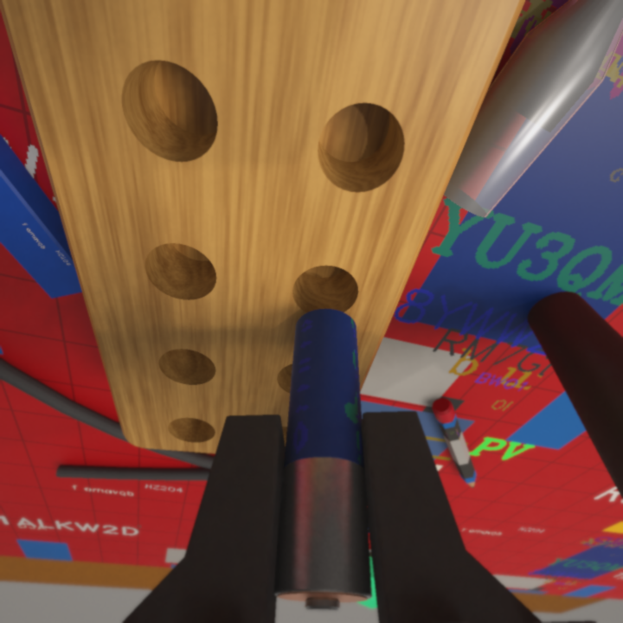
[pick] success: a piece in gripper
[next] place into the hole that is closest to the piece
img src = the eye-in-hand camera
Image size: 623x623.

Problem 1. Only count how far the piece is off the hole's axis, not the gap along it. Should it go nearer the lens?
Yes
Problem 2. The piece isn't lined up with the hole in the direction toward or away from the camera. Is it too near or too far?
Too far
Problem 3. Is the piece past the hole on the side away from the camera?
Yes
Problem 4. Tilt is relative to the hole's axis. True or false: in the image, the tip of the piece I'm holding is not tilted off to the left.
True
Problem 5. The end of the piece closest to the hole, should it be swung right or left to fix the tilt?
It should be swung left.
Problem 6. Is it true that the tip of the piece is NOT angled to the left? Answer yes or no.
yes
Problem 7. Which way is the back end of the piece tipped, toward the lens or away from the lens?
Away from the lens
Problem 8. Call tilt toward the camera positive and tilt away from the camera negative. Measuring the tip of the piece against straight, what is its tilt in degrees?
+7°
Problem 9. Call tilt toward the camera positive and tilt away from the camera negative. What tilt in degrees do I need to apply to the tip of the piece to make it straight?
-7°
